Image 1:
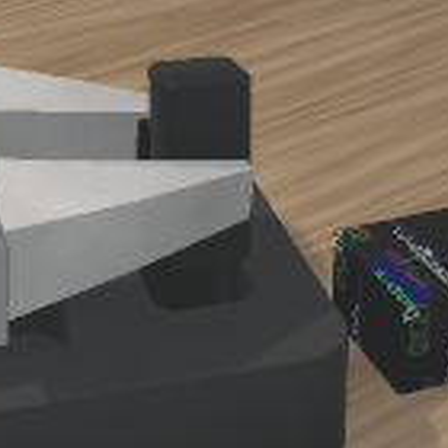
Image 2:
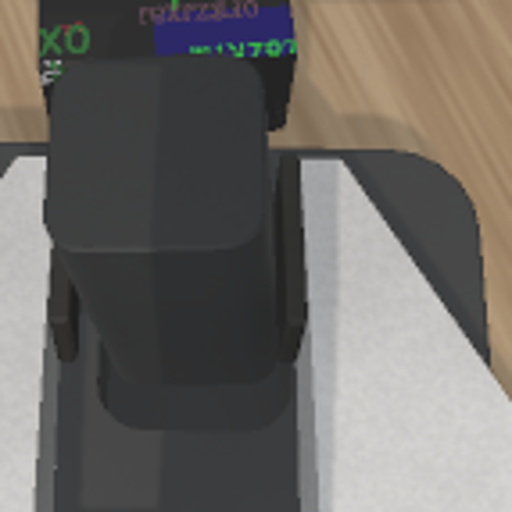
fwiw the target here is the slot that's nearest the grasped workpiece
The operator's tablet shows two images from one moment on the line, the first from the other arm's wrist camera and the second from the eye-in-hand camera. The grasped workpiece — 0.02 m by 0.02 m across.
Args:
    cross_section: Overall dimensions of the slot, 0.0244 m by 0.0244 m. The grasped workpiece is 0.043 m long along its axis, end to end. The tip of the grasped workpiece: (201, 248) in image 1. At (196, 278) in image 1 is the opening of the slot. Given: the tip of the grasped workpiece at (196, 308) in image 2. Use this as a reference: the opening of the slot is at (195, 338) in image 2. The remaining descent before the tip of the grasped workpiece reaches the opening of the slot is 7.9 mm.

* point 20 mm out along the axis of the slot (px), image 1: (194, 203)
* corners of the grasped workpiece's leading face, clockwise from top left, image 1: (149, 237), (230, 227), (255, 260), (170, 271)
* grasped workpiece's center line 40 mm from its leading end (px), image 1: (198, 83)
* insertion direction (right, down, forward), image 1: [0.03, 0.87, 0.49]
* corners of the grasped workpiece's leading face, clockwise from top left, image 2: (116, 236), (276, 230), (280, 383), (112, 387)
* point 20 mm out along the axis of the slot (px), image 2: (198, 288)
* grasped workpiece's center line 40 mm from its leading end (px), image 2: (158, 163)
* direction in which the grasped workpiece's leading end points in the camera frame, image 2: [0.10, 0.55, 0.83]
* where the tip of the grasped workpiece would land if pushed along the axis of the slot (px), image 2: (195, 327)
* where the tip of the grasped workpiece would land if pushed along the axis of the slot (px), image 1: (202, 277)
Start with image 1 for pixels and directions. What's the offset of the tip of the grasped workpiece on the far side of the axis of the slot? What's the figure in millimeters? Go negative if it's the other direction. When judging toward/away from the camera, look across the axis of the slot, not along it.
0.5
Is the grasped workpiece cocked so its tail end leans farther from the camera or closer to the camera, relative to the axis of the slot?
farther
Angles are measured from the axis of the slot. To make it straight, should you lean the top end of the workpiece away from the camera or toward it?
toward
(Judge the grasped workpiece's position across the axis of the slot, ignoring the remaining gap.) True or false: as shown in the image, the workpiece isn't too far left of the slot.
True
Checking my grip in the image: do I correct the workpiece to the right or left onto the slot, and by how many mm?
Left, 1.5 mm
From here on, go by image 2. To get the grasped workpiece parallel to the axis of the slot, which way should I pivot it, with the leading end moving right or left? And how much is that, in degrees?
left, 6°
